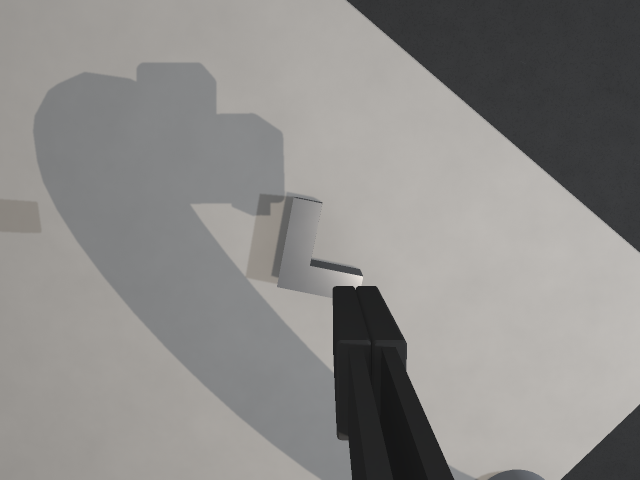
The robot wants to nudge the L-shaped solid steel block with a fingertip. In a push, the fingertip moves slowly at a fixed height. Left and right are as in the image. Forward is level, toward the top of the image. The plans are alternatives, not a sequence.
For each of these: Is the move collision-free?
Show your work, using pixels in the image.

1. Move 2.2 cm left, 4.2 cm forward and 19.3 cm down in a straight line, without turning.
Path of the gripper's tip: (355, 319) to (313, 194)
Height above the table: 21.0 cm to 1.7 cm
After 18.7 cm, a finger hits the L-shaped solid steel block at (306, 210).
Answer: No

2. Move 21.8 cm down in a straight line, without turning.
Path of the gripper's tip: (355, 319) to (336, 235)
Height above the table: 21.0 cm to -0.8 cm
After 21.1 cm, a finger hits the table at (337, 224).
Answer: No
